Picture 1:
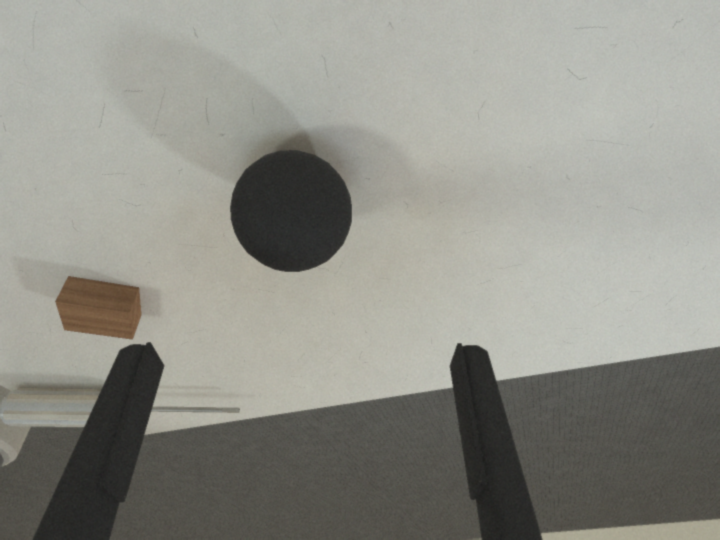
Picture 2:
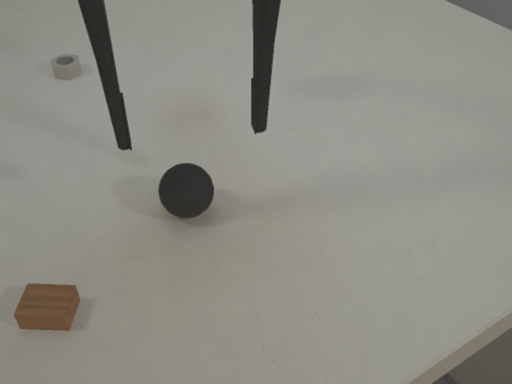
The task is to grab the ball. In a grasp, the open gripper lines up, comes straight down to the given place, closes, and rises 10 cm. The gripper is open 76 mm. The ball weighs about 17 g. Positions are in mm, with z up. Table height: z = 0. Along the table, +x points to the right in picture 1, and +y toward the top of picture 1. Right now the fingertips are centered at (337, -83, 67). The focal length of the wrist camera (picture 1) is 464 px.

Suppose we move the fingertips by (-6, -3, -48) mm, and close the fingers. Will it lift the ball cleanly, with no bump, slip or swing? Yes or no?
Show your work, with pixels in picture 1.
Open fingertips: (183, 231) and (414, 233)
Their height above the table: 19 mm
Way in: clear.
The fingers overlap it by 18 mm from their tips.
Width at the pads: 37 mm
Once gripped, the pads press on it about 10° from head-on.
Weight: about 17 g
Center of mass: (292, 211), 9 mm horizontally from the middle of where it's gripped
The pads can hold that.
Answer: Yes
